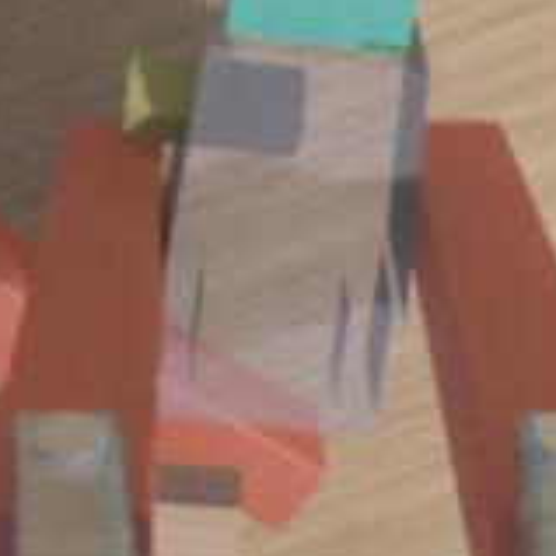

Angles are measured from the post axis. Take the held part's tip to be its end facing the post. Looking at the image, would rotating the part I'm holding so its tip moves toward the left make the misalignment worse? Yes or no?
Yes
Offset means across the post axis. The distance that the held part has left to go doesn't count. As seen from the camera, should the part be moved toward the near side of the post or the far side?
near
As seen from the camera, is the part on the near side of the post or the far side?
far
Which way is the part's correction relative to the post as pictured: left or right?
Left
